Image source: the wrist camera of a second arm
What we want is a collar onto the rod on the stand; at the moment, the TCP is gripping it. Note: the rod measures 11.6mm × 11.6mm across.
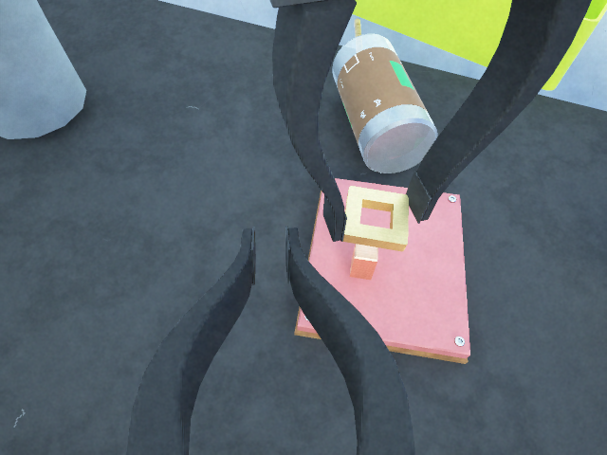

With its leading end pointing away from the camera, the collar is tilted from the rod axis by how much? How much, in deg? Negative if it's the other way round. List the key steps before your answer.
Leading end at (374, 221)
10 mm back along its center line: (378, 209)
If it were straight, that would be at (377, 209)
The difference has a component of 0.7 px farther from the camera
At about 1.7 px/mm, that's 0.7 / 1.7 = 0.4 mm
Its rear end leans asin(0.4 / 10) = 2° that way, so its leading end points closer to the camera
=> -2

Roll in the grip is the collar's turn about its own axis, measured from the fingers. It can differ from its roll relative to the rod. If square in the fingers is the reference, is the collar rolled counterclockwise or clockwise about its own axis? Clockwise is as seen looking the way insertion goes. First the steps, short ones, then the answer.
Across its leading end, its midline runs from (344, 216) to (404, 226)
Square in the fingers, that would run from (345, 227) to (402, 215)
So it's rolled about 25° clockwise
=> Clockwise

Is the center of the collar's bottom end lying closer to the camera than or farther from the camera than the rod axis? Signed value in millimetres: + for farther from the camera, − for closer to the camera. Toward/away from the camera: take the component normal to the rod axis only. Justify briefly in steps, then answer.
Leading end at (374, 221), rod at (366, 249)
Gap along the axis ≈ 10.9 mm
Pushed straight on, it lands at (371, 233)
Its miss has a component of 16.5 px farther from the camera
Scale that way ≈ 1.66 px/mm
Offset = 16.5 / 1.66 = 9.9 mm
=> 9.9

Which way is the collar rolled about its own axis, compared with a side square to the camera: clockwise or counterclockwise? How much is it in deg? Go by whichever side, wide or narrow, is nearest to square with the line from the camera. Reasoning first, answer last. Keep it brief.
Across its leading end, its midline runs from (344, 216) to (404, 226)
Square to the camera, that would run from (345, 212) to (404, 231)
So it's rolled about 11° counterclockwise
=> Counterclockwise, 11°
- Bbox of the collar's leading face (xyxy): [340, 193, 405, 252]
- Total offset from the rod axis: 9.9 mm
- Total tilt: 3°
